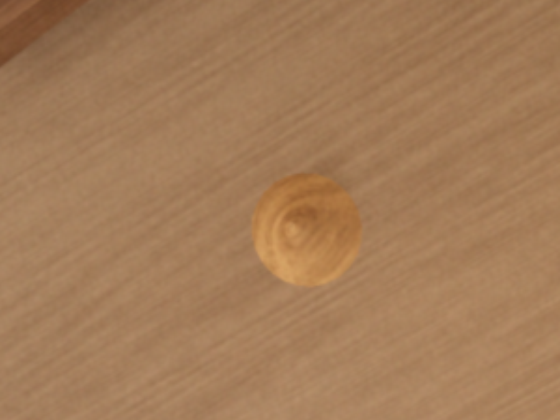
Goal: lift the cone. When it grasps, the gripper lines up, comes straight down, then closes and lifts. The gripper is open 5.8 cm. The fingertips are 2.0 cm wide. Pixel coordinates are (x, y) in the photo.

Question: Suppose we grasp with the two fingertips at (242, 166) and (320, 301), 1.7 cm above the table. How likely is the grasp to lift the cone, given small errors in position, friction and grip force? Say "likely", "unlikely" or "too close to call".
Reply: unlikely
